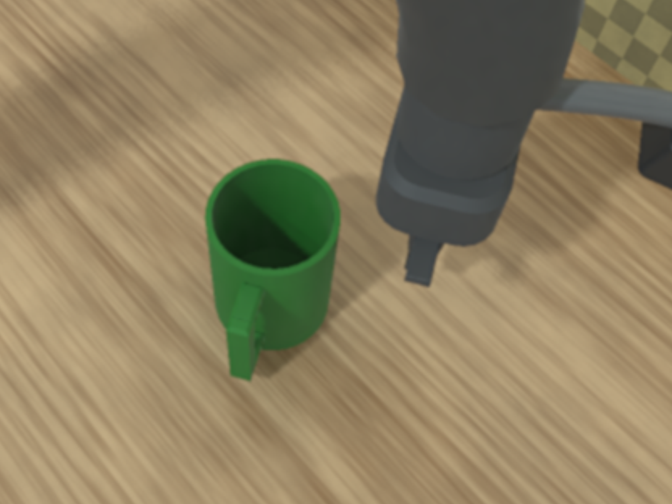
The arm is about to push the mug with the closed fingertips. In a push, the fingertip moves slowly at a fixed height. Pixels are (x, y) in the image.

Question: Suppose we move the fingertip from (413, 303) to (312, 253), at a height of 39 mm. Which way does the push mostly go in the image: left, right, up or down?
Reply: left

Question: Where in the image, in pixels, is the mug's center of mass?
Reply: (268, 274)

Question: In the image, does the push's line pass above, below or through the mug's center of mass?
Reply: Above it

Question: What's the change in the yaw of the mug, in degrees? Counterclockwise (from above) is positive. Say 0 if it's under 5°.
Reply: 10
